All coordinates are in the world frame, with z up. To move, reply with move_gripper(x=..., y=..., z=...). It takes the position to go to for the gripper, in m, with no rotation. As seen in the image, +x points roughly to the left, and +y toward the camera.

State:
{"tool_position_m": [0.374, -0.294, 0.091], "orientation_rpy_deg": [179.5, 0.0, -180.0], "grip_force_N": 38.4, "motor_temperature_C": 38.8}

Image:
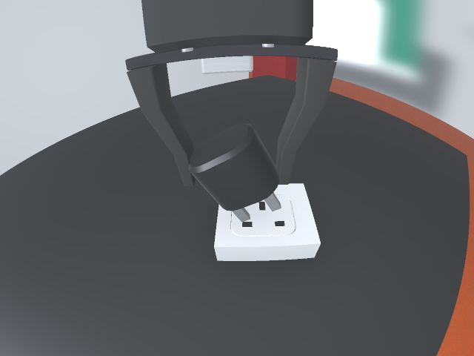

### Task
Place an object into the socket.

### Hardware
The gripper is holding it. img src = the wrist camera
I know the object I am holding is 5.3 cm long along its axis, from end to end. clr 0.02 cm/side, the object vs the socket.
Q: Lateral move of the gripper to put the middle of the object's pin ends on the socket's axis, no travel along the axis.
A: move_gripper(x=0.372, y=-0.292, z=0.091)
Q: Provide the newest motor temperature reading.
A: 38.8 C
